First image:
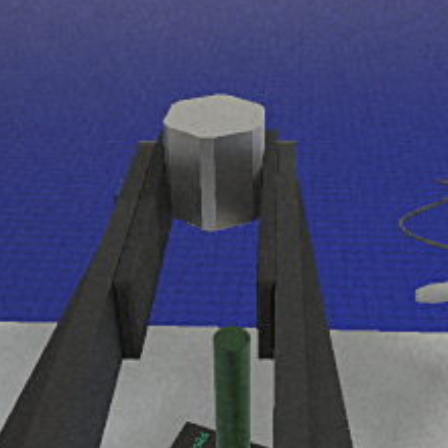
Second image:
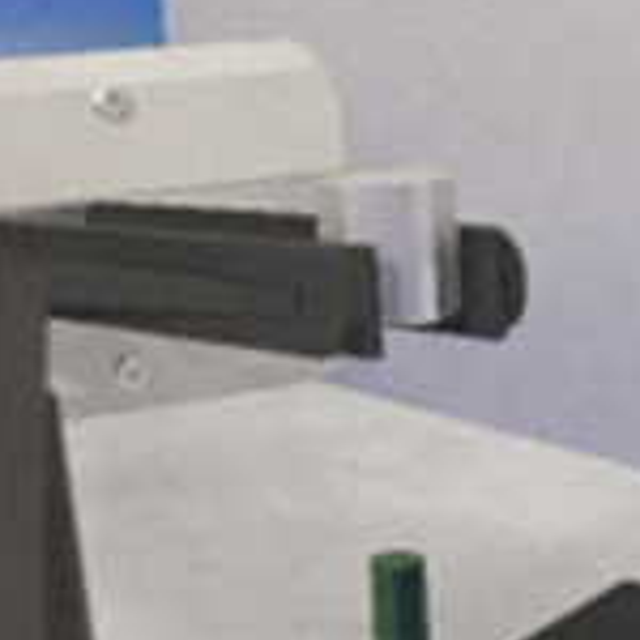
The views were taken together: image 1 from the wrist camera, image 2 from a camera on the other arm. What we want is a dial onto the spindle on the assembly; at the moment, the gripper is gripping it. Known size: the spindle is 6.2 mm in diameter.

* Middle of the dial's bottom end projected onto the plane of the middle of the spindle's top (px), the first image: (221,343)
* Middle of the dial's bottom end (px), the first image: (217,205)
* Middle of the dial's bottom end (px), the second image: (391,313)
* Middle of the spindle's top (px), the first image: (231,338)
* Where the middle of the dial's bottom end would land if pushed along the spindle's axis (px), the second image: (403,553)
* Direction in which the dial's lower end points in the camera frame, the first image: [-0.02, 0.91, 0.42]
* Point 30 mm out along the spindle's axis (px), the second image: (384,282)

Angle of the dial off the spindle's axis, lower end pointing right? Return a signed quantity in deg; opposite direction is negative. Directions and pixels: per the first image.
0.0

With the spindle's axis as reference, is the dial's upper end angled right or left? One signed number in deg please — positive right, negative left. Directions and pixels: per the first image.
0.0
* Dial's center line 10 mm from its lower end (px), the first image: (215,144)
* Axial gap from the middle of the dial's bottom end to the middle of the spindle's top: 0.0263 m

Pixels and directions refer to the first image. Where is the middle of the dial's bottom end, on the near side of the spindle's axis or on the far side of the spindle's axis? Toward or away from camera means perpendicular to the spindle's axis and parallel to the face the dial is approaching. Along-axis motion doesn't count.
Near side
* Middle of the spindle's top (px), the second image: (397,558)
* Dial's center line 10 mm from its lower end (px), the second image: (387,220)

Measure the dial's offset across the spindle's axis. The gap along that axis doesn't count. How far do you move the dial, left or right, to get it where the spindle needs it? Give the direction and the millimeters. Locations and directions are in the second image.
0.6 mm left

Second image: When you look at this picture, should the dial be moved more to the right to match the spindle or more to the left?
left
